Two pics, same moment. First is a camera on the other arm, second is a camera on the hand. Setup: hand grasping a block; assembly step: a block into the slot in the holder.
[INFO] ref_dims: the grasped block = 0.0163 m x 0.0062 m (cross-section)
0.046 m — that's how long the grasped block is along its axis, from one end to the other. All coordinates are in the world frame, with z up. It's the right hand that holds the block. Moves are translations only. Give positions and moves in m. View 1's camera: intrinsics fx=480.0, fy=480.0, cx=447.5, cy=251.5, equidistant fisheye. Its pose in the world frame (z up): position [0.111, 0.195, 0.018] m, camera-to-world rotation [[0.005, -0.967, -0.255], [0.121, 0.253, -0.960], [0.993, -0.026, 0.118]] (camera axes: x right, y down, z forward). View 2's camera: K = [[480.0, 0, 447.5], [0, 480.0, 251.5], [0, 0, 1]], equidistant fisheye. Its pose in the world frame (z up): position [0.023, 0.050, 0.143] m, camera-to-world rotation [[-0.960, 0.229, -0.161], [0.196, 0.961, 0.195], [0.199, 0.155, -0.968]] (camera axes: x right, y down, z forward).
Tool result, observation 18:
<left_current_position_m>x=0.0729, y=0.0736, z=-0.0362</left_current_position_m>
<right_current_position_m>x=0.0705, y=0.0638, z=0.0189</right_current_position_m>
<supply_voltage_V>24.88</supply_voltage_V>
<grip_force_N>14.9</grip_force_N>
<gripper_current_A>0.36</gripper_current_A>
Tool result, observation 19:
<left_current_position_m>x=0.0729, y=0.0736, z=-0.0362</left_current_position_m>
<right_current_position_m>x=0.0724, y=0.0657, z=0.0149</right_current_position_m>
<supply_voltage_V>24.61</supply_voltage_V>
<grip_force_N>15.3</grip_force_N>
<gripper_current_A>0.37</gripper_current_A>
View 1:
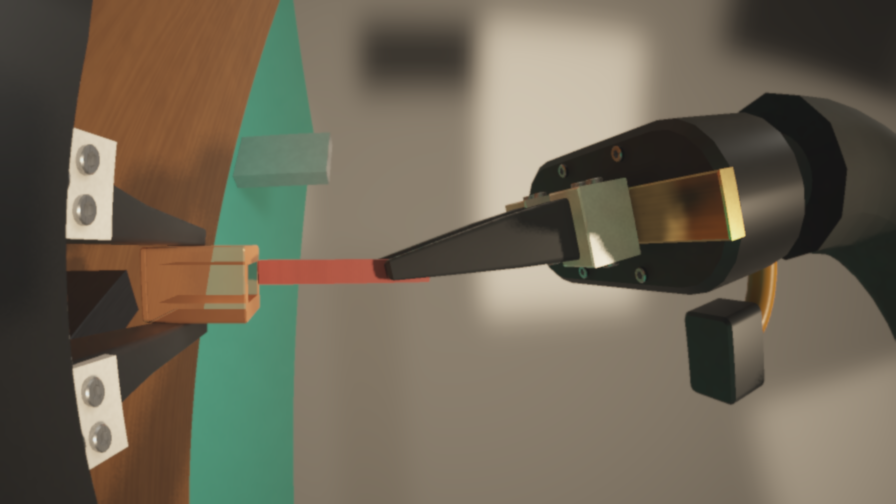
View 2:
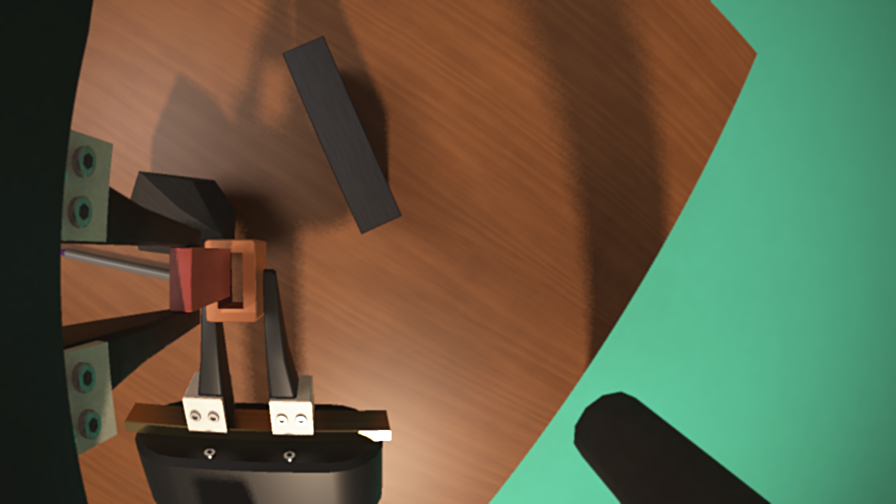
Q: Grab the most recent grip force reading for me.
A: 15.3 N
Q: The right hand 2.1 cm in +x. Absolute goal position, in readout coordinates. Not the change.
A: x=0.0934, y=0.0657, z=0.0149
